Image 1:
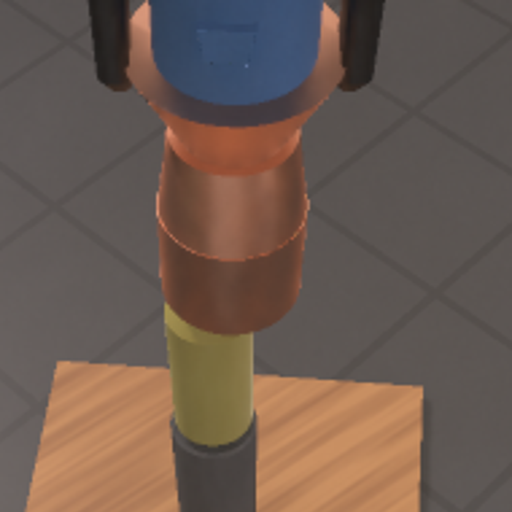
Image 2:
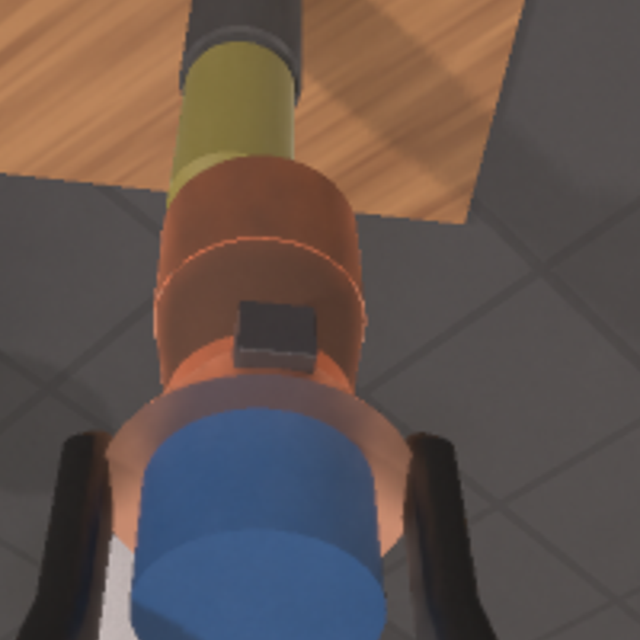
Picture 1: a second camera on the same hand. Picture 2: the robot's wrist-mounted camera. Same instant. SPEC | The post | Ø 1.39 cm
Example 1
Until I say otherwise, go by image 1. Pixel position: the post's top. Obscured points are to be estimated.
(208, 300)
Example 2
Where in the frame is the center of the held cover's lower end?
(230, 282)
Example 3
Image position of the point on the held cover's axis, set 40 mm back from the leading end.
(235, 25)
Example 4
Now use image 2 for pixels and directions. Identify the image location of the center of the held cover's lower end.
(259, 238)
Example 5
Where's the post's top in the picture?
(229, 217)
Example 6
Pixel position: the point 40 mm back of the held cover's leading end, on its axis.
(258, 518)
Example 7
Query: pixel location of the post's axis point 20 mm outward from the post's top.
(219, 333)
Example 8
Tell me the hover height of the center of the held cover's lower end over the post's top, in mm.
3.8 mm
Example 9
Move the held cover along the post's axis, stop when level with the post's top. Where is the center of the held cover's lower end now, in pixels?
(260, 219)
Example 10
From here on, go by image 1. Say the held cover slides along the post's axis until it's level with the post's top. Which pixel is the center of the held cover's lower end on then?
(231, 300)
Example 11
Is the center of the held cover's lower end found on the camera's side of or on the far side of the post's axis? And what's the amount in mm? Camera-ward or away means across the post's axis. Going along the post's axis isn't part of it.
Camera's side, 0.2 mm
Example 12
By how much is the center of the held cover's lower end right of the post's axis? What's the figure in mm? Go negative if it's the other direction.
3.4
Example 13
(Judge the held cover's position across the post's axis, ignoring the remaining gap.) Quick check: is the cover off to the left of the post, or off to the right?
It's off to the right.
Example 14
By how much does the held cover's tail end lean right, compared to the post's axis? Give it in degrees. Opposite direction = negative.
1.4
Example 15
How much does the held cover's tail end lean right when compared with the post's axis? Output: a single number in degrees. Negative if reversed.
1.4
